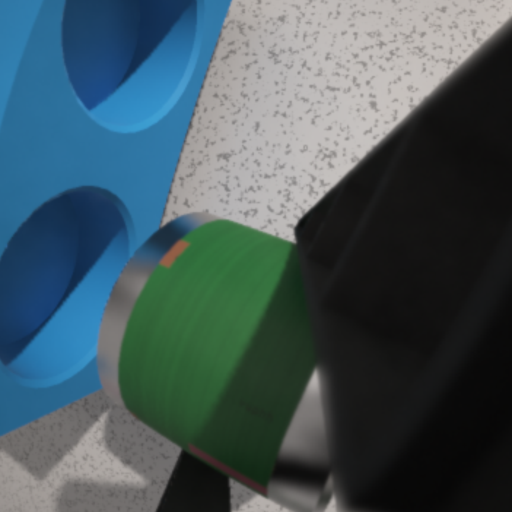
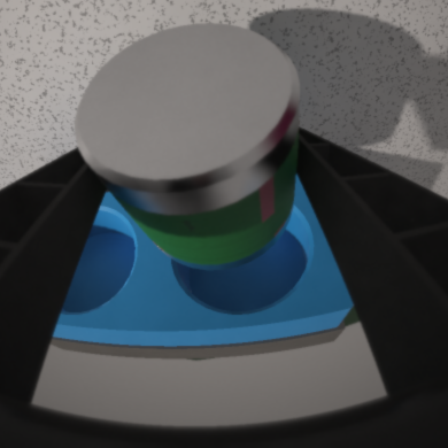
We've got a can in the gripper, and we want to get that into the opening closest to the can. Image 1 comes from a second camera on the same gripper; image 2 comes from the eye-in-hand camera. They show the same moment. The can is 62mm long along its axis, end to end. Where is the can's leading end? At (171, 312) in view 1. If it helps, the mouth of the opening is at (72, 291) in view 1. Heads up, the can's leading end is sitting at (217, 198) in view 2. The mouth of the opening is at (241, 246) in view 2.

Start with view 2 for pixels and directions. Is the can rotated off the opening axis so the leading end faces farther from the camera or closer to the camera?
farther

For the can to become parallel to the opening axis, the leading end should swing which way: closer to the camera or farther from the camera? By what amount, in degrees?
7 degrees closer

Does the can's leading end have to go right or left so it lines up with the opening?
right

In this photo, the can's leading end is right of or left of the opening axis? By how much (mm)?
4 mm left

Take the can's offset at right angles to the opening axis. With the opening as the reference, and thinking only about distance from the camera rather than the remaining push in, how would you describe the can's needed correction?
Closer to the camera

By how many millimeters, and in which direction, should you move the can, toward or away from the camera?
6 mm toward the camera
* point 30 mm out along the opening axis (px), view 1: (147, 328)
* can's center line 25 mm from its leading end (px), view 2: (205, 164)
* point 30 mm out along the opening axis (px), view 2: (232, 212)
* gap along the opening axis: 33 mm
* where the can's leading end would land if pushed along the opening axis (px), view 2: (228, 237)
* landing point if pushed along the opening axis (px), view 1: (86, 274)

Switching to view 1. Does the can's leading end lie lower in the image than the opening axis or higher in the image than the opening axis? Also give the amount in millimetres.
7 mm higher
